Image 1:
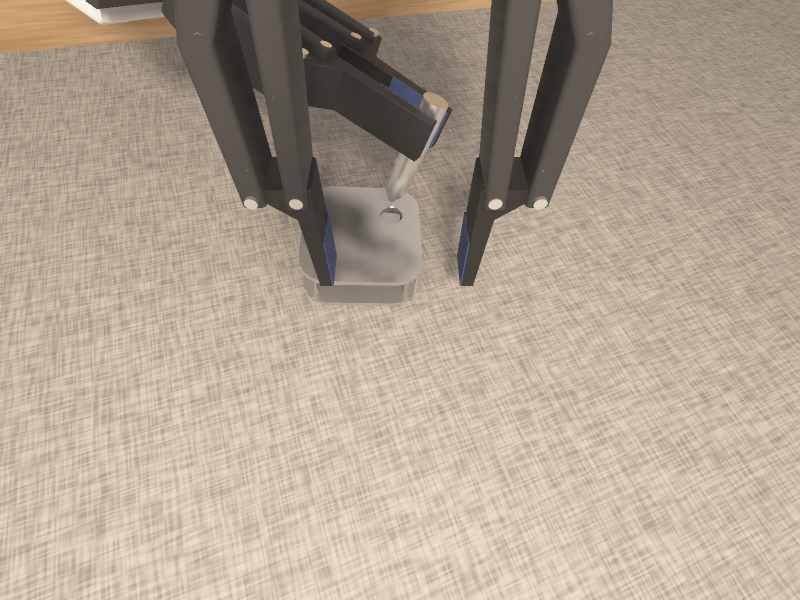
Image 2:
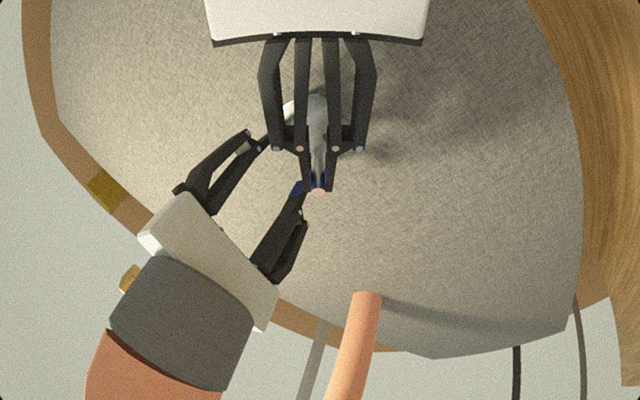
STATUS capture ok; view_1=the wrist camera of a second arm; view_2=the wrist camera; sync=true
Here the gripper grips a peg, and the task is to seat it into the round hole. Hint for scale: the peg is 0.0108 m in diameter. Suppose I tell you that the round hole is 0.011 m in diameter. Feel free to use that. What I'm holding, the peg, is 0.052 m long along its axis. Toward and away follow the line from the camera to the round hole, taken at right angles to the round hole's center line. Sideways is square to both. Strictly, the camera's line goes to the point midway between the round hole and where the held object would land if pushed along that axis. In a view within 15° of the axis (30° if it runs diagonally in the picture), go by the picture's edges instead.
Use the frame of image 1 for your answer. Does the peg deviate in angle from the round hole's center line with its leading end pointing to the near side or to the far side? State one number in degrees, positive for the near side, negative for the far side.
9
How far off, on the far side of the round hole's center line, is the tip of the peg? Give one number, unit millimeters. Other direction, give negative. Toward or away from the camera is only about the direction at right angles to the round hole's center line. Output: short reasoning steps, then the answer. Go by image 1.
Image 1: leading end at (391,199), round hole at (391,214)
Image 2: leading end at (318,146), round hole at (327,138)
Let g be the gap along the axis, d the offset away from image 1's camera, and s the offset to the right in image 1
s ≈ -1.0 mm
In image 1 it looks 7.0 mm out along the axis: 0.68 g + 0.74 d = 7.0
In image 2 it looks 10.6 mm out along the axis: 0.54 g - 0.6 d + 0.59 s = 10.6
Solving: g = 15.5 mm, d = -4.7 mm
Final answer: -4.7
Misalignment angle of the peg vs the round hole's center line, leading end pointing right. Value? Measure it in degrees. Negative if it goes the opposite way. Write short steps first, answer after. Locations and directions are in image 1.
Leading end at (391,199)
50 mm back along its center line: (434,103)
If it were straight, that would be at (400,105)
The difference has a component of 34.3 px right
At about 2.58 px/mm, that's 34.3 / 2.58 = 13.3 mm
Its back end leans asin(13.3 / 50) = 15° that way, so its leading end points left
Final answer: -15
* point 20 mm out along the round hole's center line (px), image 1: (394,186)
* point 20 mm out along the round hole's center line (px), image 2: (322,148)
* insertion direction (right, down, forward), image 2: [0.25, -0.69, 0.68]
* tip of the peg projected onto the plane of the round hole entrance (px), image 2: (322,138)
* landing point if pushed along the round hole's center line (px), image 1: (388,221)
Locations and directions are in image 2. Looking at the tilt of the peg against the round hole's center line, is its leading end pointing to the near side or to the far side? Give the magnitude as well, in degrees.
near side, 5°
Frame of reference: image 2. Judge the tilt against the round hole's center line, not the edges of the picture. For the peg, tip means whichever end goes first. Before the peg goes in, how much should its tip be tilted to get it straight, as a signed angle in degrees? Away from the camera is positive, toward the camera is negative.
+5°
